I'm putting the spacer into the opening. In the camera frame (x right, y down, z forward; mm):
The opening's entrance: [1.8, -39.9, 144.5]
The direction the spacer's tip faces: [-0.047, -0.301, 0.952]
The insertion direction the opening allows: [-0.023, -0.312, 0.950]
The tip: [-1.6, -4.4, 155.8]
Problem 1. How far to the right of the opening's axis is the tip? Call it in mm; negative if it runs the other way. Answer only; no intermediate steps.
-3.4
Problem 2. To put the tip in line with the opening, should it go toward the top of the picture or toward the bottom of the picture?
Up
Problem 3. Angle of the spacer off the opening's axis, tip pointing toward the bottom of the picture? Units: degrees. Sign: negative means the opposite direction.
1
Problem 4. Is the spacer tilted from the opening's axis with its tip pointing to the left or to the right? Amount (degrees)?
Left, 1°
